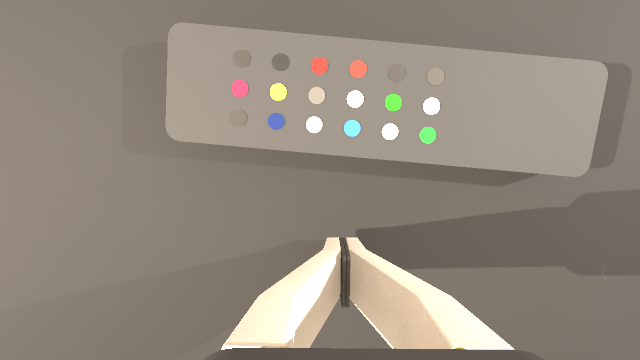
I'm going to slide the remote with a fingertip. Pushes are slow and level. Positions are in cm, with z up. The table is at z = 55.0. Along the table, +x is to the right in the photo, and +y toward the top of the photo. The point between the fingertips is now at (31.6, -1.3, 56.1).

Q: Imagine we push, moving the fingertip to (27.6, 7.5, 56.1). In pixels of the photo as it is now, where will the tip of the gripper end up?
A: (250, 65)

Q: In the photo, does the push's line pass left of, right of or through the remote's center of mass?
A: Left of it

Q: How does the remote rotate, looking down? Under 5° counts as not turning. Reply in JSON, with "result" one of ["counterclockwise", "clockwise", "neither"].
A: {"result": "clockwise"}

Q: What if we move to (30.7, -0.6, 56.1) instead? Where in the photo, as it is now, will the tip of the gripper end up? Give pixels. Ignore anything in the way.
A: (321, 245)

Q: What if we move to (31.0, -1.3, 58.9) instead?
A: (329, 286)

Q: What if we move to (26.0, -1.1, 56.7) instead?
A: (217, 259)

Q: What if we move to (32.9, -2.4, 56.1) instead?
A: (368, 282)
